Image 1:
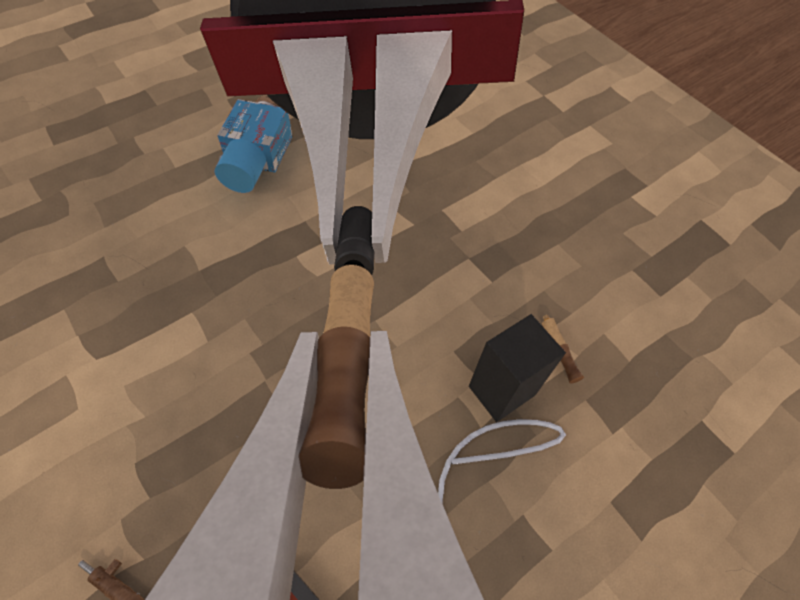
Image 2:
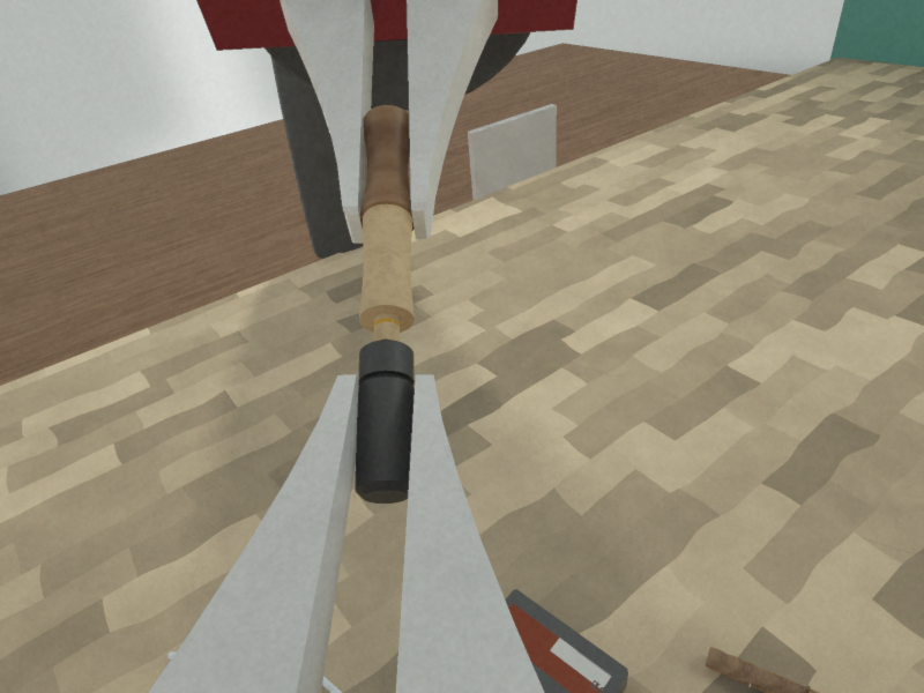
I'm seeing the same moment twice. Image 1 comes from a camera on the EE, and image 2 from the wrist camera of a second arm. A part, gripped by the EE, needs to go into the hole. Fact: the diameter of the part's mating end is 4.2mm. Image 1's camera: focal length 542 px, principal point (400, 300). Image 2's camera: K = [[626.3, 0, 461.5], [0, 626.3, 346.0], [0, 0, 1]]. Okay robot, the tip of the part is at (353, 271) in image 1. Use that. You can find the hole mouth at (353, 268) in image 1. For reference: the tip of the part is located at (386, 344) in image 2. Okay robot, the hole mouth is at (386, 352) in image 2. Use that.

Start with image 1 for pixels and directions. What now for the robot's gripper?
It's lined up and straight, so slide it straight in.
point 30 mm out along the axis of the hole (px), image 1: (344, 358)
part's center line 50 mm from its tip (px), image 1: (334, 456)
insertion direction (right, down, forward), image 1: [-0.02, -0.58, 0.82]
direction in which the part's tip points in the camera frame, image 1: [-0.02, -0.58, 0.82]
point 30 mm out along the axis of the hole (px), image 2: (387, 212)
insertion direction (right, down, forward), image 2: [0.05, 0.87, -0.50]
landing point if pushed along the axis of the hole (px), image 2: (386, 351)
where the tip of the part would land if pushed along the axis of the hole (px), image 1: (353, 268)
